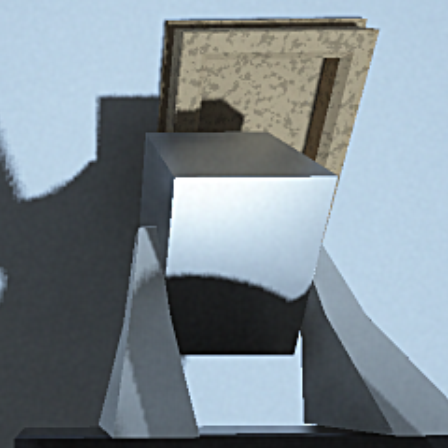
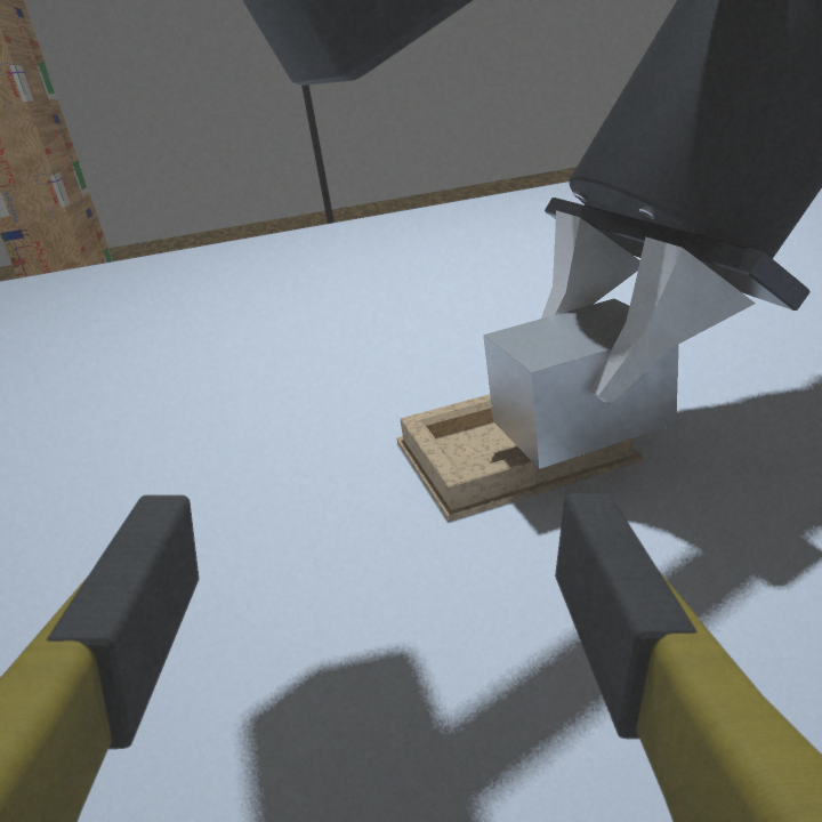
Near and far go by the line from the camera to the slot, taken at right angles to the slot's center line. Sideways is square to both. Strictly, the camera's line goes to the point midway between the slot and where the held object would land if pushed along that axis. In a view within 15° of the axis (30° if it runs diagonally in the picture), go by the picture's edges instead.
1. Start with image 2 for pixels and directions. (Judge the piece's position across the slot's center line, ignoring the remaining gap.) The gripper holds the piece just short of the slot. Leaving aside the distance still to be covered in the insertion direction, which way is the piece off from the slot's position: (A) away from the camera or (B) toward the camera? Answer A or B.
B
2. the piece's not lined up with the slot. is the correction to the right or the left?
to the left
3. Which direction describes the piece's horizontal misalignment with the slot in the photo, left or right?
Right
